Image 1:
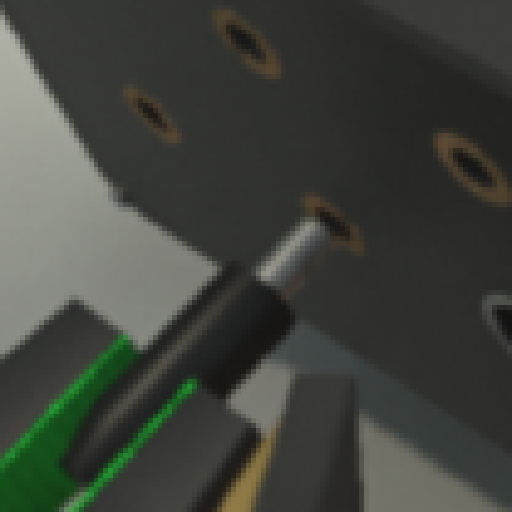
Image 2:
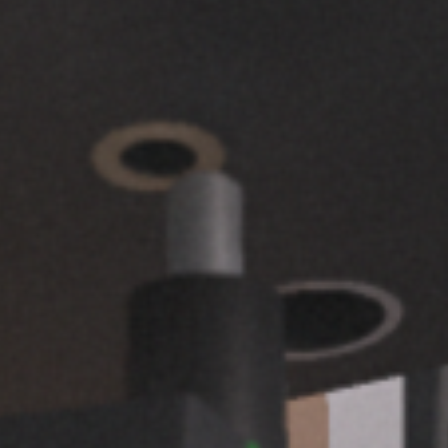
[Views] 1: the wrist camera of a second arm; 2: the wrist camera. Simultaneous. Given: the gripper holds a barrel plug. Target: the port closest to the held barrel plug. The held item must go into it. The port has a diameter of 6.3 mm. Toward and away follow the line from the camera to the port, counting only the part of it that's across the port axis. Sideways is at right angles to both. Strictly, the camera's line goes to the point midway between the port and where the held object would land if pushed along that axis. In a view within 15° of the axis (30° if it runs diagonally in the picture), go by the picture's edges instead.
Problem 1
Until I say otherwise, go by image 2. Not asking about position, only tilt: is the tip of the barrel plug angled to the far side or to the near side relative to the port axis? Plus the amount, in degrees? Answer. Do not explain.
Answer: 0°
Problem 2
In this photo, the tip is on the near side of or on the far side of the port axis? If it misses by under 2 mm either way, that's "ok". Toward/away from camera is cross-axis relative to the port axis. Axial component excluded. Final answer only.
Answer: ok
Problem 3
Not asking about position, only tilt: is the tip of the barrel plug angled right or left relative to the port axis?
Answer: Right
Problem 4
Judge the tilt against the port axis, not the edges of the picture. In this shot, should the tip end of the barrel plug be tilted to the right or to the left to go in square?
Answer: It should be tilted to the left.
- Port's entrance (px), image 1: x=334, y=224
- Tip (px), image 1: x=323, y=228
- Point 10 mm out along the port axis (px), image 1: x=279, y=281
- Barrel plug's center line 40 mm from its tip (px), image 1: x=88, y=477
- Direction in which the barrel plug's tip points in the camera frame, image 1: [0.60, -0.68, 0.42]
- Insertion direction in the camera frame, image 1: [0.60, -0.66, 0.45]
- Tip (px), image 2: x=203, y=182
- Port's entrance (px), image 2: x=158, y=158
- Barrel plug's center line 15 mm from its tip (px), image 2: x=204, y=352
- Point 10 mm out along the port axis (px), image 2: x=160, y=266
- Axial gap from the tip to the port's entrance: 2.3 mm
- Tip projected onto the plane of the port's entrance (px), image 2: x=202, y=159
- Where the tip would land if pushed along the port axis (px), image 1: x=336, y=215
